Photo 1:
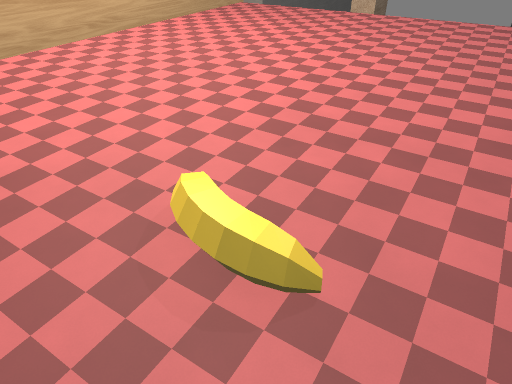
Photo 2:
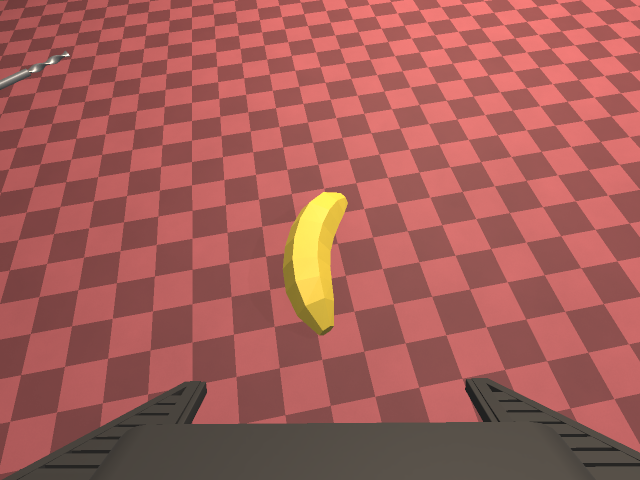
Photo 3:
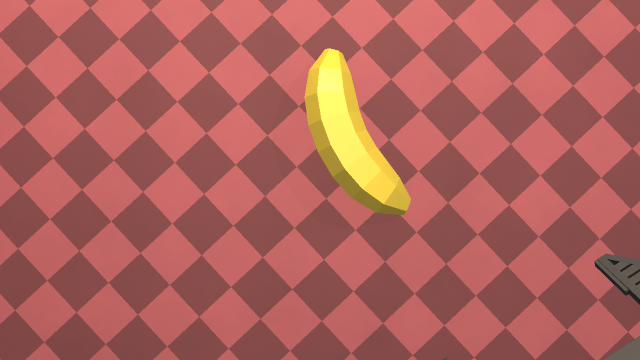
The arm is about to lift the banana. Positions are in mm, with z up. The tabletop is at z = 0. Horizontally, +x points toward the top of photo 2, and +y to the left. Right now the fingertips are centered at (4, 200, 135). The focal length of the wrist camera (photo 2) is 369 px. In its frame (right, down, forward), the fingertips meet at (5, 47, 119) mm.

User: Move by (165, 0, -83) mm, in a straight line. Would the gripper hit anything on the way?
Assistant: No.
